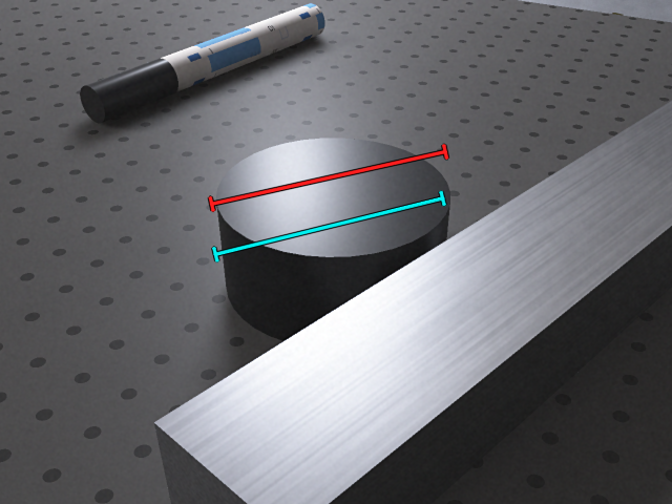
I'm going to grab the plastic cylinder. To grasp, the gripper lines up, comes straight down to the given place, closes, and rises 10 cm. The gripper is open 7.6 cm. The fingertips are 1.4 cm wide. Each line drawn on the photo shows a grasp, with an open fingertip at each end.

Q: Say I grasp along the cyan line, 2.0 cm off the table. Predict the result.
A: It's held firmly, and lifts cleanly.
